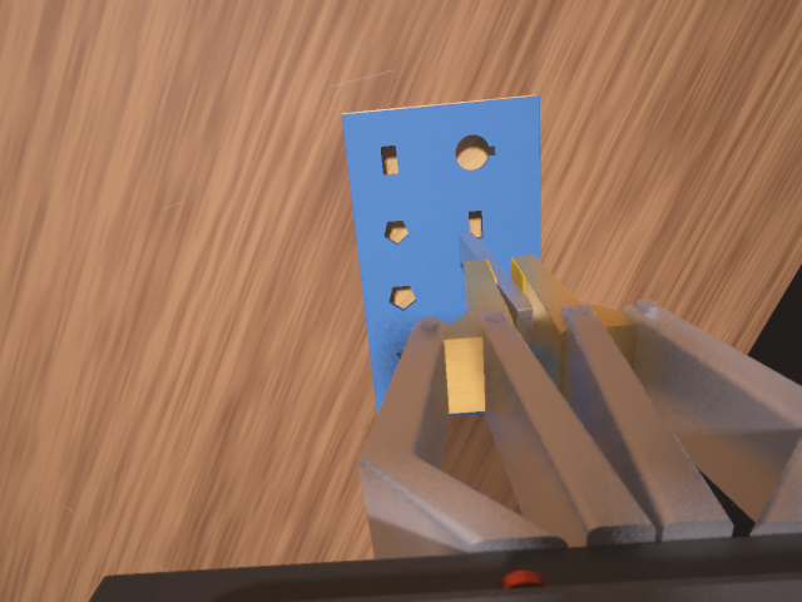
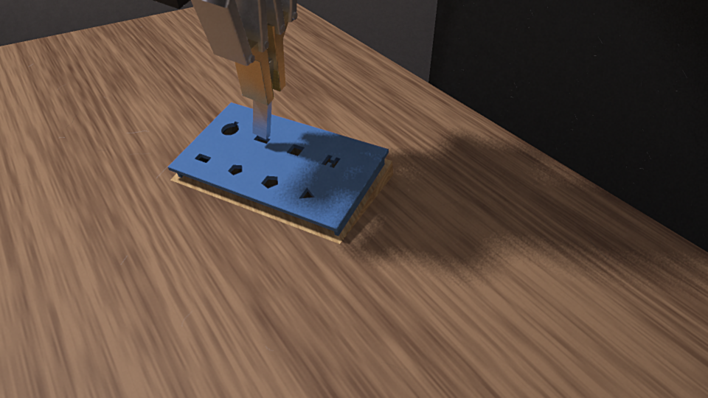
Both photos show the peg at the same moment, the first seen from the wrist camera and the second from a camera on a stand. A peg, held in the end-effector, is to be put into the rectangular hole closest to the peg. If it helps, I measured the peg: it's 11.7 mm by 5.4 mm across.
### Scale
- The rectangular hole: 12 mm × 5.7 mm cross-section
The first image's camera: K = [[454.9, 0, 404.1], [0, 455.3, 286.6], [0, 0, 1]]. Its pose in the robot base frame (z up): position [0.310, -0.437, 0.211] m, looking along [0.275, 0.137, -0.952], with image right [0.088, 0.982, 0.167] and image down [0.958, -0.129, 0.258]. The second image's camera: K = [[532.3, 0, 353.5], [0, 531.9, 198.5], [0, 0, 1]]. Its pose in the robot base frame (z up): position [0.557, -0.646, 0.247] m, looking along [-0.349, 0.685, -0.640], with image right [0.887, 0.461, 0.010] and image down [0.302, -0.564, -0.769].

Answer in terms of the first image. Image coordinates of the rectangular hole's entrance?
(475,225)

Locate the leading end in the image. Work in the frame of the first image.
(465,246)

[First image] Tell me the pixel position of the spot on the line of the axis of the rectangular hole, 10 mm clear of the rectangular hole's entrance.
(479,228)

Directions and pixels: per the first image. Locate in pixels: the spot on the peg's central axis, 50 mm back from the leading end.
(507,302)

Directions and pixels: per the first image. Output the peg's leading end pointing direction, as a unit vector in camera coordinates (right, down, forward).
[-0.14, -0.43, 0.89]

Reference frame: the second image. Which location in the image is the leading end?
(261,134)

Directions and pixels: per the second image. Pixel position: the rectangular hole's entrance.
(262,139)

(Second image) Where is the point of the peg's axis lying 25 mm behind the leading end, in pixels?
(262,107)

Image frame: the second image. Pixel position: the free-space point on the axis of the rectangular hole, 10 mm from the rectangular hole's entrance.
(259,129)

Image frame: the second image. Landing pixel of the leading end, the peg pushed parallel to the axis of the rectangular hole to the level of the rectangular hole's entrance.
(264,146)

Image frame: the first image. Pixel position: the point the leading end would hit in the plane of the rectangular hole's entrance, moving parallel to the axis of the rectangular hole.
(462,241)

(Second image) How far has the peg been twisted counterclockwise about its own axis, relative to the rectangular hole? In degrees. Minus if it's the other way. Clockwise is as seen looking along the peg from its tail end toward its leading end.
0

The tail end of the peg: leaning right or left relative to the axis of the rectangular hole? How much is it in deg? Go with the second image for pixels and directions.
Right, 13°

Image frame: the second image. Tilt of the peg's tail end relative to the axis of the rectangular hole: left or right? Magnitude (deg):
Right, 13°

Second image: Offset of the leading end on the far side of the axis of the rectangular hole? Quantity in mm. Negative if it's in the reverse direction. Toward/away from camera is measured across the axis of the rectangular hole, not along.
-8.8

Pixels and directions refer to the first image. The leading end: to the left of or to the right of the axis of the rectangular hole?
Left
